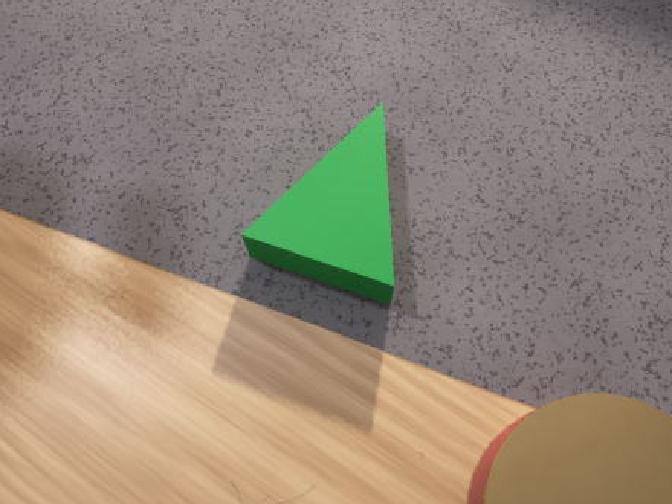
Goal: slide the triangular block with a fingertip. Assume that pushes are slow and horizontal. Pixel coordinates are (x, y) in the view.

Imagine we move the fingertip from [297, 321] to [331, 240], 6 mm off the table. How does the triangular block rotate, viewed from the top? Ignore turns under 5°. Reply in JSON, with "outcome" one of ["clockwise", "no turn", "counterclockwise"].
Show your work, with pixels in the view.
In the view, it goes mostly up.
The center of mass is at [341, 214]. Projected to the push's height, it's at [341, 219].
The push's line passes through the center of mass.
Pushing up, through the center of mass, slides it with almost no turn.
Answer: {"outcome": "no turn"}
